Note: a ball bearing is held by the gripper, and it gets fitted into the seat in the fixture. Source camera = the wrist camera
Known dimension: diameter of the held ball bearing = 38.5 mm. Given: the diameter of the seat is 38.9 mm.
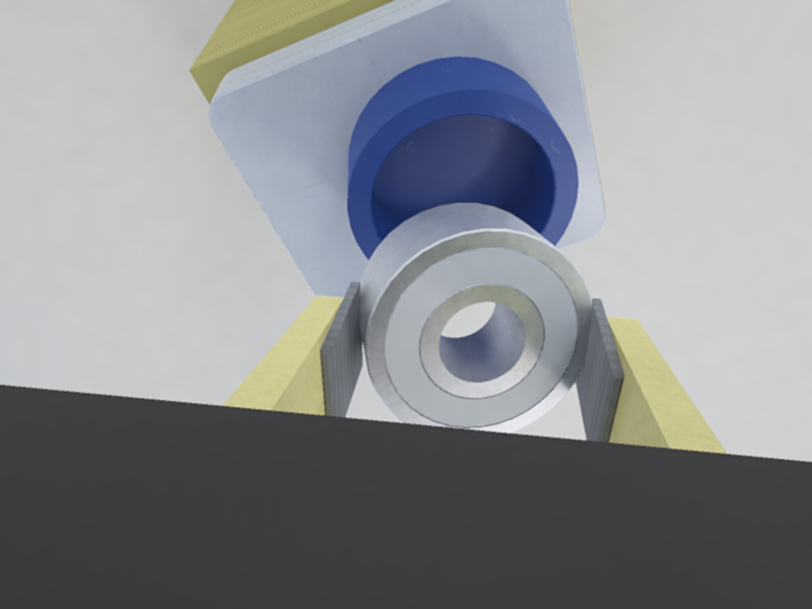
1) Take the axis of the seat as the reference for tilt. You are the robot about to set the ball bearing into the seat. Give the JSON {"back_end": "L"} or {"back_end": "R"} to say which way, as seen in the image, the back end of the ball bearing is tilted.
{"back_end": "R"}
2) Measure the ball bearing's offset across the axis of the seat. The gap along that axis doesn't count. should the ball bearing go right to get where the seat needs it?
yes
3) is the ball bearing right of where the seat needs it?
no
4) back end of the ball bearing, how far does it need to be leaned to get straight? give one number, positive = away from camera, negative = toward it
+15.0°
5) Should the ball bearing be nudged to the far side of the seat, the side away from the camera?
No
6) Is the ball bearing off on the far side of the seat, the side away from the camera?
Yes
